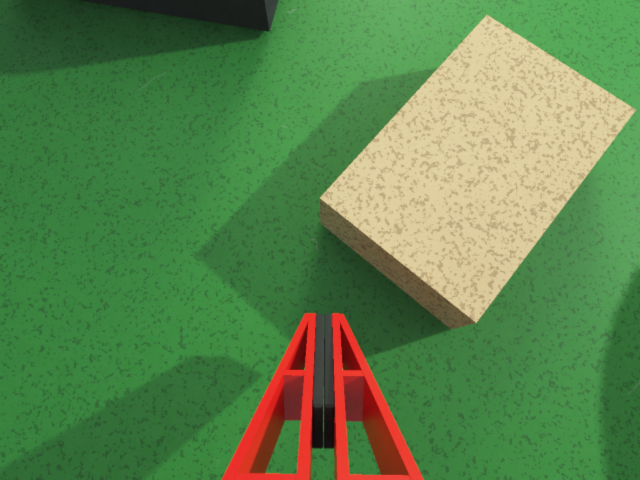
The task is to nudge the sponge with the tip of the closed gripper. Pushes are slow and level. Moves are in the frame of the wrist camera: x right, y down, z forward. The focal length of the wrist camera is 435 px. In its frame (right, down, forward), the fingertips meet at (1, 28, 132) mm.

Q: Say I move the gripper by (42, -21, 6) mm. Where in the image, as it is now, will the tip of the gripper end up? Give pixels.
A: (457, 260)

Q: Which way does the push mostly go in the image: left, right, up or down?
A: right

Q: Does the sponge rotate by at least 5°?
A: Yes.

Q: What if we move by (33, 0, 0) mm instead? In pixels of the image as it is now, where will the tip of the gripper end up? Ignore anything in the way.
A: (433, 331)

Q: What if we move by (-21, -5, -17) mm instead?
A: (245, 327)
